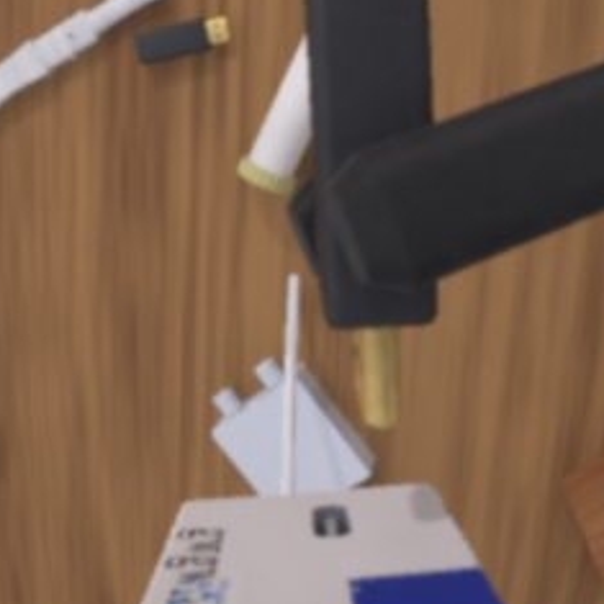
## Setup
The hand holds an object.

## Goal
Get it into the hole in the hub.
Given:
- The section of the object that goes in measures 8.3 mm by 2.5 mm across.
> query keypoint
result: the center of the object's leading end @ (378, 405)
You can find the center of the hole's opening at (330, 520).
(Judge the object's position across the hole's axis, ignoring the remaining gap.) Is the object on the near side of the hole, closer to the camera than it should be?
Yes
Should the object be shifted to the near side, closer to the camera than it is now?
No
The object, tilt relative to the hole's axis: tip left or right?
left
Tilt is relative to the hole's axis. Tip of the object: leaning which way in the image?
Left
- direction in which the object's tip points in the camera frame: [0.06, 0.95, 0.31]
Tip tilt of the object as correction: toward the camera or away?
As correction, the tip should be tilted 12° toward the camera.
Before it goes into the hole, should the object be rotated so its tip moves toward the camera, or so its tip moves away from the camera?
It should be rotated so its tip moves toward the camera.
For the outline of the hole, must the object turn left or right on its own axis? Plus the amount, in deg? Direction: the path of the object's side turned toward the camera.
0°
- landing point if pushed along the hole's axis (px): (385, 532)
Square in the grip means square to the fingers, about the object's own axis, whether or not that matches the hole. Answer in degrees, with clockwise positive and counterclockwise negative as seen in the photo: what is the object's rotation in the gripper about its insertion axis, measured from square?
+7°
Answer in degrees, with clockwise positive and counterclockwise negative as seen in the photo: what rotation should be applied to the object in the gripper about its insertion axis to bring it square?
-7°
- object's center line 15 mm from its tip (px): (370, 186)
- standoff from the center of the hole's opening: 9.1 mm
